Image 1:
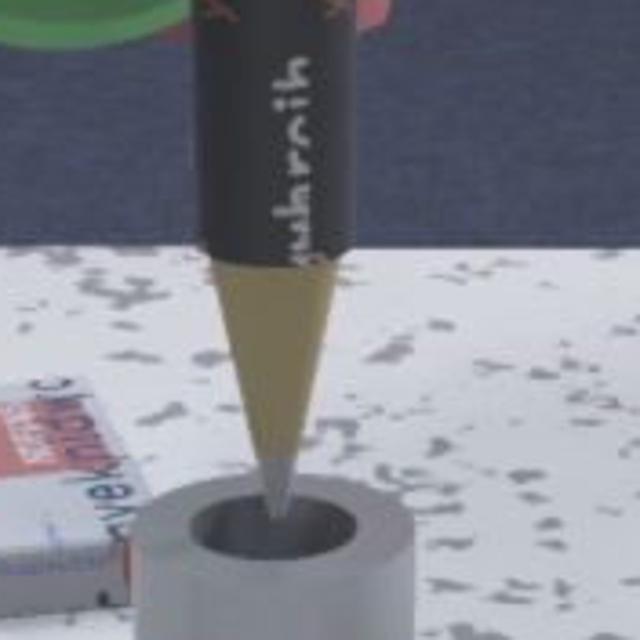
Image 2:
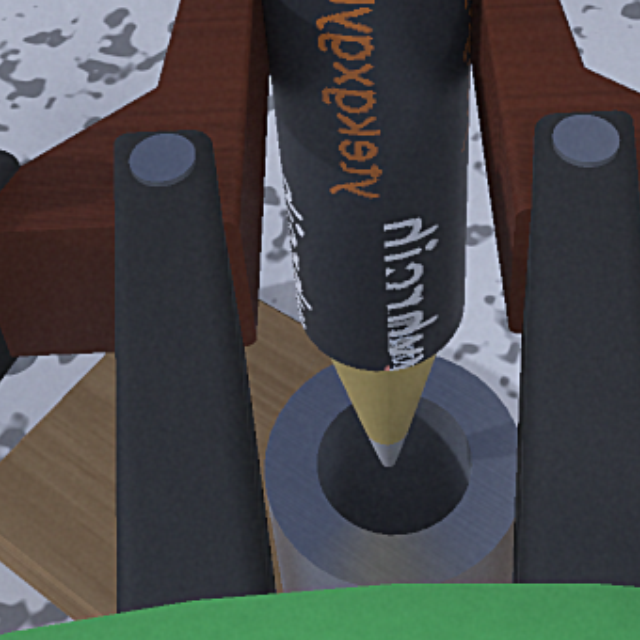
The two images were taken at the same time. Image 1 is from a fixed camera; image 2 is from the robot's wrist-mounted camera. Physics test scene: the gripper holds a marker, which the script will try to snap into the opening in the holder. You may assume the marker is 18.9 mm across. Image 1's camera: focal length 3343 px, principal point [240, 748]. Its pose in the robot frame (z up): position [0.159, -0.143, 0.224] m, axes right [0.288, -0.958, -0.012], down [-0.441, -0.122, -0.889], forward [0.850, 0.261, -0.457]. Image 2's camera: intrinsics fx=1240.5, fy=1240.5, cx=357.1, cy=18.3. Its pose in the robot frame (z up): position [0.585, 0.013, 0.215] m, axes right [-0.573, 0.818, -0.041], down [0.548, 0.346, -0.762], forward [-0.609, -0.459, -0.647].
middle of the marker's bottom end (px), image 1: [277, 515]
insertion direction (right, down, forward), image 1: [0.01, 0.89, 0.46]
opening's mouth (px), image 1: [273, 526]
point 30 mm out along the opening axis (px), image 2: [388, 324]
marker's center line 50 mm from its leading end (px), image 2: [376, 210]
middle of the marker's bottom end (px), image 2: [388, 460]
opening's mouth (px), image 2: [394, 460]
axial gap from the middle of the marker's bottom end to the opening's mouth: 1.0 mm
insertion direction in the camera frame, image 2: [0.04, 0.76, 0.65]
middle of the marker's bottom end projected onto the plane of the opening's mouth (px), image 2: [388, 464]
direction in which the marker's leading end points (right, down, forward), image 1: [0.01, 0.89, 0.45]
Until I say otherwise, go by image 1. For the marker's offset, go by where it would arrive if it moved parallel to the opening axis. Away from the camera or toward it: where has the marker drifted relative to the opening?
Away from it
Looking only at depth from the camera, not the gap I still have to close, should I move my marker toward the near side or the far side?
Toward the near side.
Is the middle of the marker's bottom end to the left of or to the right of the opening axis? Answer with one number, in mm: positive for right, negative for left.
0.5
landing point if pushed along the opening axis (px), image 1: [277, 523]
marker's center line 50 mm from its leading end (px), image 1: [273, 112]
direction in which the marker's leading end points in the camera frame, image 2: [0.04, 0.76, 0.65]
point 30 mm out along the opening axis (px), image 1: [271, 290]
